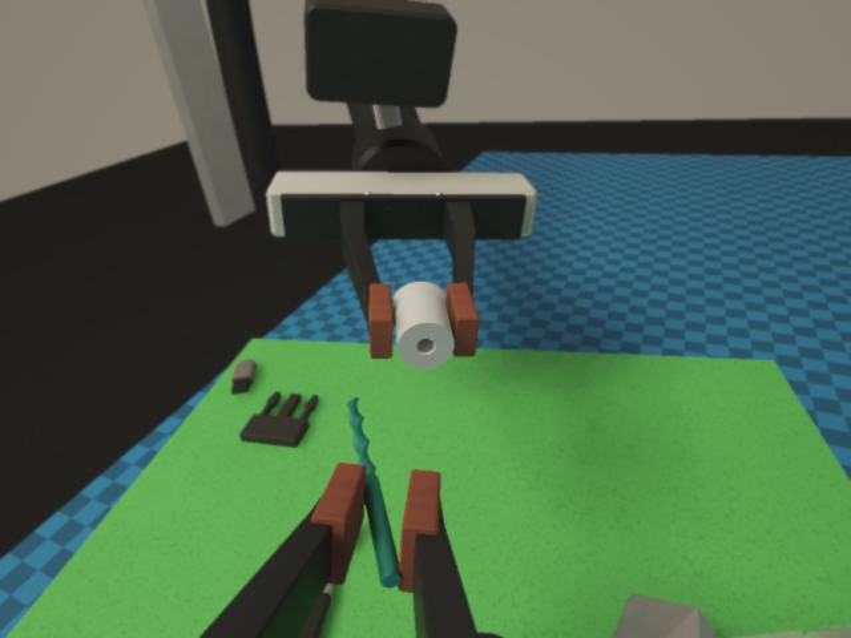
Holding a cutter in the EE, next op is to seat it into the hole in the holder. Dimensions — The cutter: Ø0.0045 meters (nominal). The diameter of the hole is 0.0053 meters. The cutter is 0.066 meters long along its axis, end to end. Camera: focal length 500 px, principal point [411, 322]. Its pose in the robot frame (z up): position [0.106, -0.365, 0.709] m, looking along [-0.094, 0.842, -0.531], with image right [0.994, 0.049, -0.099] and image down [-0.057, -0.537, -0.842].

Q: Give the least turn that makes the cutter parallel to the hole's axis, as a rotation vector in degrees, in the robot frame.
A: [8, 1, -10]

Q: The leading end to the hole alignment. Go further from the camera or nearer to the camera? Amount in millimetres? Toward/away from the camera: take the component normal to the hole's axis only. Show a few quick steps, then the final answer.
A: Leading end at [352, 401], hole at [426, 346]
Gap along the axis ≈ 2.4 mm
Pushed straight in, it lands at [353, 396]
Its miss has a component of 46.1 px further from the camera
Scale that way ≈ 2.54 px/mm
Offset = 46.1 / 2.54 = 18.1 mm
=> 18.1 mm nearer

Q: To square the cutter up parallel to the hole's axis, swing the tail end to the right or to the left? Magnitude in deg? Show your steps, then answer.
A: Leading end at [352, 401]
50 mm back along its center line: [378, 520]
If it were straight, that would be at [346, 548]
The difference has a component of 34.6 px to the right
At about 4.43 px/mm, that's 34.6 / 4.43 = 7.8 mm
Its tail end leans asin(7.8 / 50) = 9° that way, so its leading end points to the left
=> 9° left

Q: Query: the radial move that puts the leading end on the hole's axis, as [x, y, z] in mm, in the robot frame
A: [24.5, 2.5, 16.1]

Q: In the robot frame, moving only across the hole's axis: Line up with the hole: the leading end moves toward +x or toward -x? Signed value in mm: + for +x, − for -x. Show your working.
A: Move to the right ≈ 23.2 mm, along [0.99, 0.12, -0.08]
Move further from the camera ≈ -18.2 mm, along [-0.09, 0.01, -1.00]
x: 23.2 × 0.99 + -18.2 × -0.09 = 24.6 mm
=> 24.6

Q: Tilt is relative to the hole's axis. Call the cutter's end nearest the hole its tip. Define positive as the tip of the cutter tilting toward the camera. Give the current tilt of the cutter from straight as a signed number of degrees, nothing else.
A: -9
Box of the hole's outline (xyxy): [417, 339, 434, 353]
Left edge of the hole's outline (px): [417, 346]
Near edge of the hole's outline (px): [426, 339]
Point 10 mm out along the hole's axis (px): [429, 367]
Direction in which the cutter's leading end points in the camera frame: [-0.22, -0.39, 0.89]
